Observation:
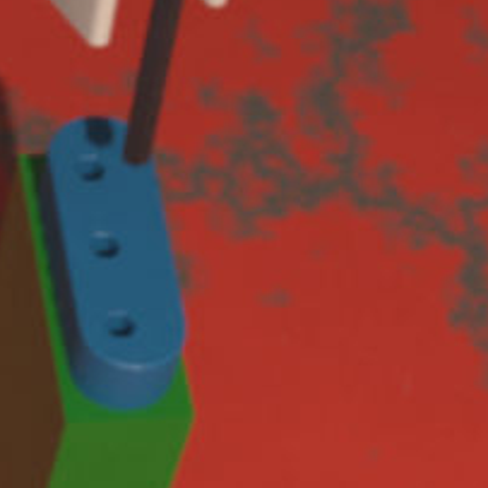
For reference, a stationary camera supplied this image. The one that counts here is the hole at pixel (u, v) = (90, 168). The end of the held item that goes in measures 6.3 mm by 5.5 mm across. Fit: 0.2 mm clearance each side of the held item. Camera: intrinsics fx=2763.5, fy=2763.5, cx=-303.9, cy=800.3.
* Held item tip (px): (135,158)
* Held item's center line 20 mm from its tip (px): (151,83)
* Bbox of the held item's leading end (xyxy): [122, 148, 148, 168]
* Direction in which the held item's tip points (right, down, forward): [-0.03, 0.57, 0.82]
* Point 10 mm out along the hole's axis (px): (98,137)
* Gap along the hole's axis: 20.4 mm
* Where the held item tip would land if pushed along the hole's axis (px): (118,220)
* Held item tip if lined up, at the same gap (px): (106,105)

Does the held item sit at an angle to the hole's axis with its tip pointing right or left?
Right

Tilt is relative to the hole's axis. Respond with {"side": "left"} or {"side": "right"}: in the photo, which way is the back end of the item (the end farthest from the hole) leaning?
{"side": "left"}

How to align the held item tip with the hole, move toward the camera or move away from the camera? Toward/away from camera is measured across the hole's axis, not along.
Away

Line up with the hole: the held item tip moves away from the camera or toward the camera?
Away

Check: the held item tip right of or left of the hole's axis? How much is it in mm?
8.7 mm right

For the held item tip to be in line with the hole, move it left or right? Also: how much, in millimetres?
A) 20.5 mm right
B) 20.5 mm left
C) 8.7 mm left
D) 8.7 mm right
C

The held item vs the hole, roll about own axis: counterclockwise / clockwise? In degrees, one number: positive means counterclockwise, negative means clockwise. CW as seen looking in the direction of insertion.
22

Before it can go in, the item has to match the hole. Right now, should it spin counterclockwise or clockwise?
clockwise

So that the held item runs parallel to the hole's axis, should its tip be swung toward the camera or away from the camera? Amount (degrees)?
8° away

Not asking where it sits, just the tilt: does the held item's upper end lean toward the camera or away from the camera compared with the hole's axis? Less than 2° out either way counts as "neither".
Away
